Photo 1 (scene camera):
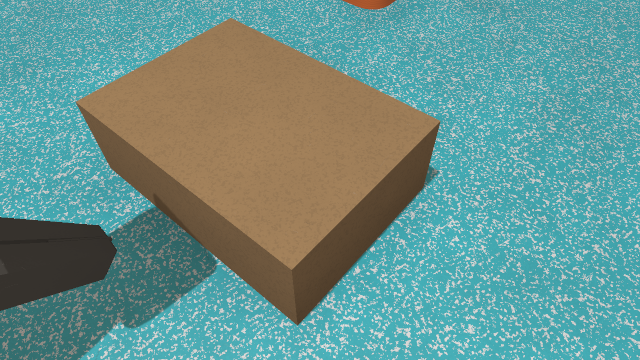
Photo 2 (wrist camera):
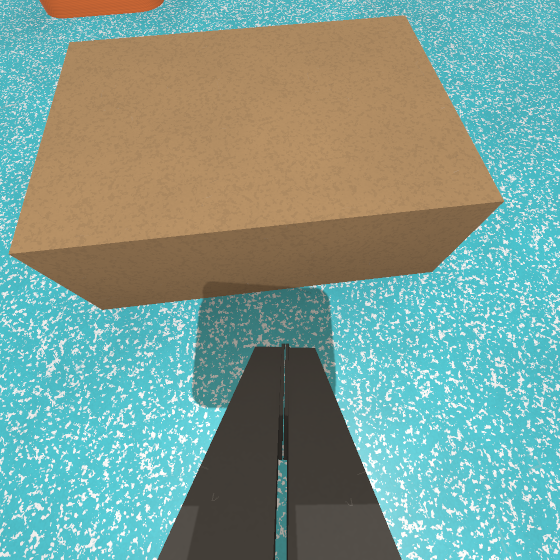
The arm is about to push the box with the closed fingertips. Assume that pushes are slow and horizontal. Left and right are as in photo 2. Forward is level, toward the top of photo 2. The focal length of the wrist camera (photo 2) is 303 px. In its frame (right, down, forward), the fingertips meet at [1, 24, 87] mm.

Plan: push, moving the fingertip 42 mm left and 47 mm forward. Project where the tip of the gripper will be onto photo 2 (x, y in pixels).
[164, 227]

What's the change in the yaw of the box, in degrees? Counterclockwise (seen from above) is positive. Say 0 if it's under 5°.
-14
